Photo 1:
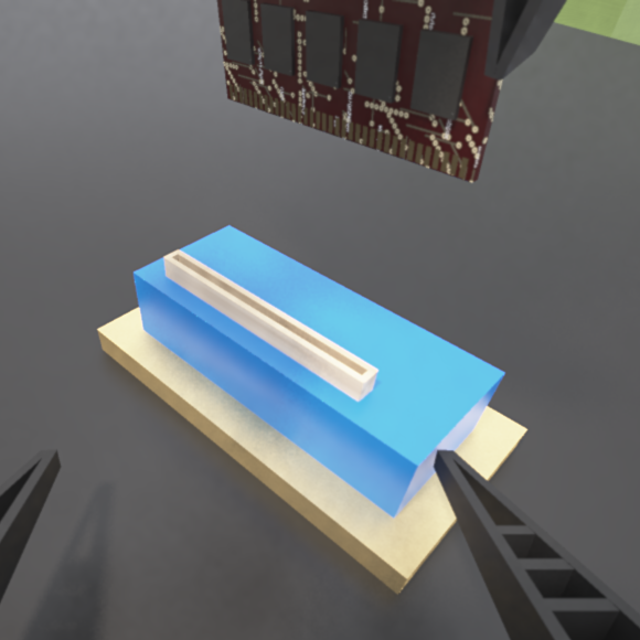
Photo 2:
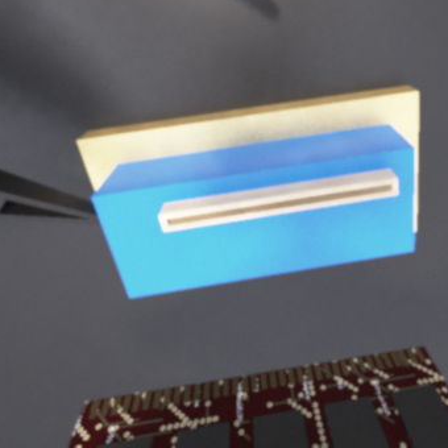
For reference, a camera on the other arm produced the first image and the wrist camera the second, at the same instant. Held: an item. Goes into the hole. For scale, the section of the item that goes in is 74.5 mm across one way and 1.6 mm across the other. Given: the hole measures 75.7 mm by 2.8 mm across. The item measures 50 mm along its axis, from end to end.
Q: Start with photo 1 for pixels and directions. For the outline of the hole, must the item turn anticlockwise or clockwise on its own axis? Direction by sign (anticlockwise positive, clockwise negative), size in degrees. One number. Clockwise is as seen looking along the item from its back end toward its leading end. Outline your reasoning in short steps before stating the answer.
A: Across its leading end, its midline runs from (233,99) to (467,179)
Matched to the hole, that would run from (222,104) to (479,172)
So it's rolled about 6° clockwise
Answer: 6
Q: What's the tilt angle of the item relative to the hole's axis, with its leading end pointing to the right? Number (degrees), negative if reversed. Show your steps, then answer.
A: Leading end at (330,132)
20 mm back along its center line: (333,25)
If it were straight, that would be at (344,24)
The difference has a component of 11.0 px to the left
At about 5.11 px/mm, that's 11.0 / 5.11 = 2.2 mm
Its back end leans asin(2.2 / 20) = 6° that way, so its leading end points to the right
Answer: 6
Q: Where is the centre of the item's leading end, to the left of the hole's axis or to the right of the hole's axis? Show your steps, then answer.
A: Leading end at (330,132), hole at (258,307)
Gap along the axis ≈ 47.0 mm
Pushed straight in, it lands at (308,302)
Its miss has a component of 48.8 px to the right
Scale that way ≈ 3.42 px/mm
Offset = 48.8 / 3.42 = 14.3 mm
Answer: right
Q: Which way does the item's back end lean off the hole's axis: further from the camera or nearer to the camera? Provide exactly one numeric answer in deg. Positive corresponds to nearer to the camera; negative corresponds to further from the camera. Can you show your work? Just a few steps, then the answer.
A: If it were straight, the item would be seen about 70° from end-on
It's seen about 69° from end-on
Its back end leans 70 - 69 = 1° nearer to the camera, so its leading end points further from the camera
Answer: 1
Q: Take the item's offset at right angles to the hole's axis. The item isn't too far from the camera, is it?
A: Yes, it is.
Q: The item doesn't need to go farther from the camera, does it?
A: No, it doesn't.
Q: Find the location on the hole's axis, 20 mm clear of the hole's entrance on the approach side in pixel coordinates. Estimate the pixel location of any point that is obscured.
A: (261,245)
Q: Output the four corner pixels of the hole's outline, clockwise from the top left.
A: (172,257), (178,254), (367,369), (360,374)
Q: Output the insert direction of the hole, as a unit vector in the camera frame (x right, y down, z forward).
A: [-0.02, 0.67, 0.75]
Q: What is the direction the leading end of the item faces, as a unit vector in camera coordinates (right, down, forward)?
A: [0.09, 0.66, 0.75]
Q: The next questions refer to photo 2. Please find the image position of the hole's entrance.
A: (281,204)
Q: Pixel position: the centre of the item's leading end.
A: (266,374)
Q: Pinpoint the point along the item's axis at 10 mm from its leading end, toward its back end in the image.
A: (271,421)
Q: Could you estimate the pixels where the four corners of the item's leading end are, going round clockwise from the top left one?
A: (93,399), (417,346), (416,351), (95,405)
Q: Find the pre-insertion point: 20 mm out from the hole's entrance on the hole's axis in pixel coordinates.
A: (286,244)
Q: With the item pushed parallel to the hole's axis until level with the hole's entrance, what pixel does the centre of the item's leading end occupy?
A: (261,238)
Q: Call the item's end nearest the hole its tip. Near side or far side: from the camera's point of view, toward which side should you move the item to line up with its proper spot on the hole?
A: Near side
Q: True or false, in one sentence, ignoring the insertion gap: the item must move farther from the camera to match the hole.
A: False, it must not move farther from the camera.
